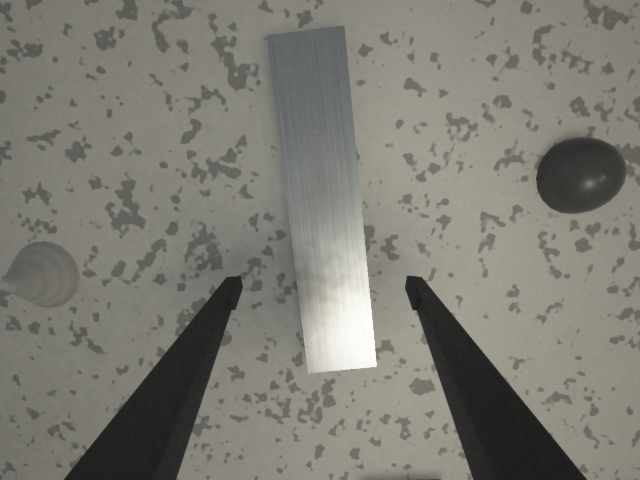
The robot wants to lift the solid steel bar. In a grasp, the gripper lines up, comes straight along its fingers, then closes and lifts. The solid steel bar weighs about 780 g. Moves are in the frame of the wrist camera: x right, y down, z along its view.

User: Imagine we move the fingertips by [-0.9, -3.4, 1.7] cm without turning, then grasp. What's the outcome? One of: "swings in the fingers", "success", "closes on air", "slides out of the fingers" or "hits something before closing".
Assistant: success

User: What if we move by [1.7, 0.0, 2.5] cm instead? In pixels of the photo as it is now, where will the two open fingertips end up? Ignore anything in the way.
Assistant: [283, 275] and [423, 275]

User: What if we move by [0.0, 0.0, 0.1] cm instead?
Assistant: [242, 281] and [405, 280]

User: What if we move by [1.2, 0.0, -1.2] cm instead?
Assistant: [262, 284] and [440, 284]

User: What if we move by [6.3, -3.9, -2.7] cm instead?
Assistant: [379, 193] and [579, 193]

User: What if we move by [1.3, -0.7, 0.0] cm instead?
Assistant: [267, 267] and [431, 267]

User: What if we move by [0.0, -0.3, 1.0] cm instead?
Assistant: [246, 272] and [400, 272]
